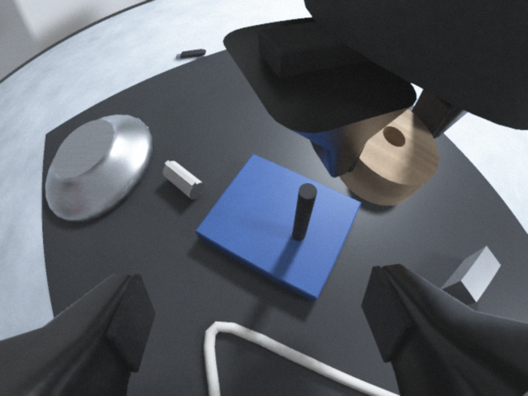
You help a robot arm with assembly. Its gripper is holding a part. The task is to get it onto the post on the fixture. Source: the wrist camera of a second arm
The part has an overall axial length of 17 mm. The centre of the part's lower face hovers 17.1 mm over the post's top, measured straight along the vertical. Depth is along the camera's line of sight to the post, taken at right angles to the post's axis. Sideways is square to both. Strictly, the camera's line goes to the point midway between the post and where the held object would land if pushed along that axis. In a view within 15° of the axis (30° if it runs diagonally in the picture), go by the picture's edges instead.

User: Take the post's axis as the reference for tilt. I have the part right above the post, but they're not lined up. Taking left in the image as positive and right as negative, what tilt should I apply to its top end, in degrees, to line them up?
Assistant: 7°

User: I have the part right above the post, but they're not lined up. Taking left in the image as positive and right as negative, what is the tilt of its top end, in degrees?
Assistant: -7°

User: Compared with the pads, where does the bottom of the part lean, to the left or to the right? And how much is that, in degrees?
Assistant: left, 4 deg

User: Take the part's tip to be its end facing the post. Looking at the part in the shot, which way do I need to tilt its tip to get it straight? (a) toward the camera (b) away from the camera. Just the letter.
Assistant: a

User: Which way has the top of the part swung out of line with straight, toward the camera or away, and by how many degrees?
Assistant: Toward the camera, 2°

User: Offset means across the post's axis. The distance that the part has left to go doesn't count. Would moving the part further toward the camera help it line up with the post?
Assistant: Yes

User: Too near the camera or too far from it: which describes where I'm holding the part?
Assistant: Too far from it.

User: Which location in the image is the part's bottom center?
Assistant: (376,160)

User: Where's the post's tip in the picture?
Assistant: (308,190)

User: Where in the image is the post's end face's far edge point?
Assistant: (311,183)

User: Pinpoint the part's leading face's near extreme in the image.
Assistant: (365,200)

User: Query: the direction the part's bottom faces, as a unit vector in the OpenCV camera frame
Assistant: [-0.07, 0.43, 0.90]

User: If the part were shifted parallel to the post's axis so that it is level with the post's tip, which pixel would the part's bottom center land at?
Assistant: (365,183)

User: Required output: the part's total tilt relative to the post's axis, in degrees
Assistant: 8 deg
